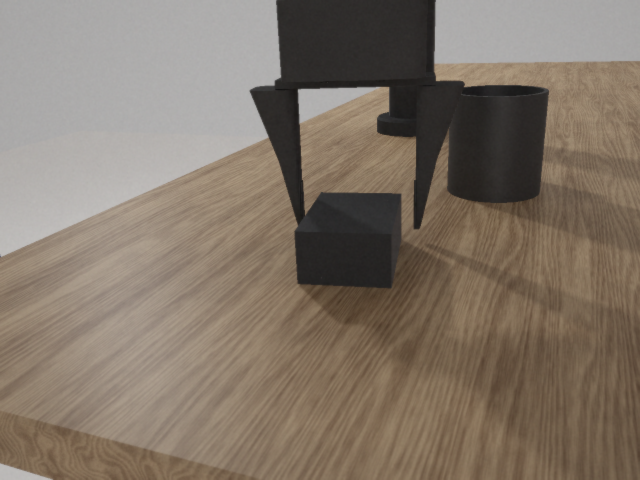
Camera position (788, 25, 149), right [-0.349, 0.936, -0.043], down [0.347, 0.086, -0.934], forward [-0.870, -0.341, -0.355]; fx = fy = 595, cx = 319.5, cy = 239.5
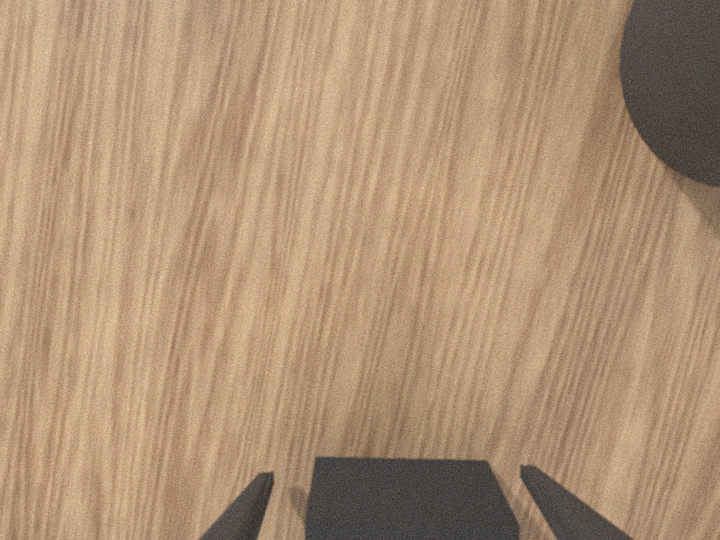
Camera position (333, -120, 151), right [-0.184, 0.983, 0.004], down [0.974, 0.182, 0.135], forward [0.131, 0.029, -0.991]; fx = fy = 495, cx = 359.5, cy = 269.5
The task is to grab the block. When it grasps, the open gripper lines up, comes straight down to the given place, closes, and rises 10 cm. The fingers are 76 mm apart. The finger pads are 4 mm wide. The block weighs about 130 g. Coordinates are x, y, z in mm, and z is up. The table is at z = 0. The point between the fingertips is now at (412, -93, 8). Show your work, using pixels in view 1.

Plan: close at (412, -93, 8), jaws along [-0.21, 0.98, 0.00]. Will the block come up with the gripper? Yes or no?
Open fingertips: (305, 227) and (413, 228)
Their height above the table: 8 mm
Way in: clear.
The fingers overlap it by 26 mm from their tips.
Width at the pads: 55 mm
Once gripped, the pads press on it head-on.
Weight: about 130 g
Center of mass: (353, 235), 39 mm horizontally from the middle of where it's gripped
The pads can hold that.
Answer: Yes
